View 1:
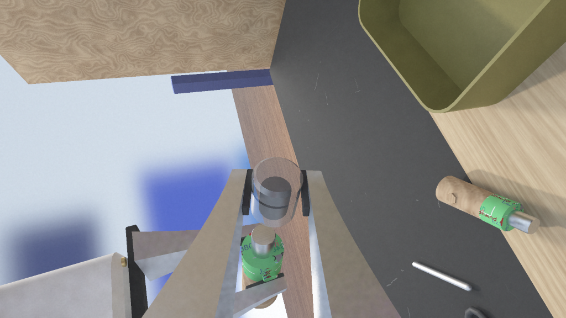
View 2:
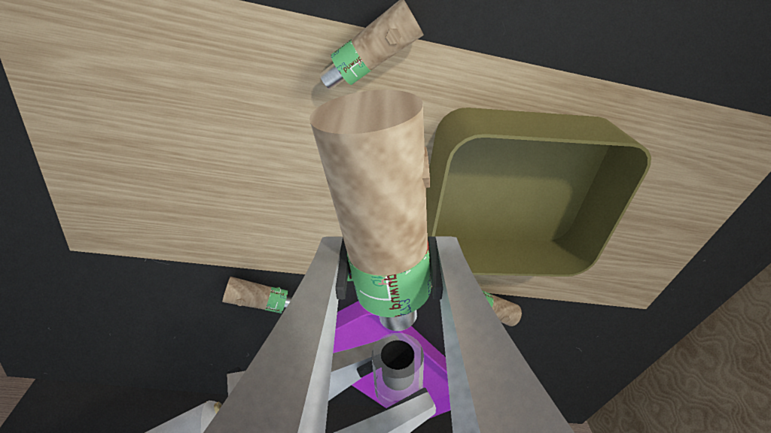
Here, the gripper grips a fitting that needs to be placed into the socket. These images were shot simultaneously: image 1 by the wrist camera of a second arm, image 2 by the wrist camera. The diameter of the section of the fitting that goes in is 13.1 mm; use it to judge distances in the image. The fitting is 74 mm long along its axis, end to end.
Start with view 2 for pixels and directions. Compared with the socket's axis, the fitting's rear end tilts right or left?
Left
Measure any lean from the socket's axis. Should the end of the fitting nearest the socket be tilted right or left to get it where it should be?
left
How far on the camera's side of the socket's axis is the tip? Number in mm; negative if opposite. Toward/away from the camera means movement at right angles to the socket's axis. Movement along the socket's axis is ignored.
3.2
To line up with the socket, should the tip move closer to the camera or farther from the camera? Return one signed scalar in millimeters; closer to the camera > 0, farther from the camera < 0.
-3.2
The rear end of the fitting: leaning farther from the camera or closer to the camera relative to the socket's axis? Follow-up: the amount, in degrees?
Closer, 0.7 degrees
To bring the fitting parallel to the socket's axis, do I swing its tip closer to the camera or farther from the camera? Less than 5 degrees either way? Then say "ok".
ok
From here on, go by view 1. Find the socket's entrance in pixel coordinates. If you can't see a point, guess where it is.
(273, 207)
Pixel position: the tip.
(263, 234)
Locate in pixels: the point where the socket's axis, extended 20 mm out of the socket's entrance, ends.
(270, 227)
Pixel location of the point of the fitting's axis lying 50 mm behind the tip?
(261, 274)
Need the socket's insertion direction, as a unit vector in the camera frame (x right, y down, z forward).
[0.11, -0.65, -0.75]
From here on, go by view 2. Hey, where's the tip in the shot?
(398, 316)
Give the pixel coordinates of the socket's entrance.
(397, 354)
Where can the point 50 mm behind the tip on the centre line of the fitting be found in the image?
(379, 196)
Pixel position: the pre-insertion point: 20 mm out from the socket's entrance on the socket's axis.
(396, 321)
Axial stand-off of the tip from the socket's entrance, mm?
26.8 mm
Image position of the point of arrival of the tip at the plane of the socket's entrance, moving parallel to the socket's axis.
(399, 361)
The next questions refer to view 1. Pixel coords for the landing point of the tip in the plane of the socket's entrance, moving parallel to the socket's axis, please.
(266, 208)
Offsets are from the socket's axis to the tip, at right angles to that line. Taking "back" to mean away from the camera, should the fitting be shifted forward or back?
back
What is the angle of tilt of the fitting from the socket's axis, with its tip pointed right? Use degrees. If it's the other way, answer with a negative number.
-1.5
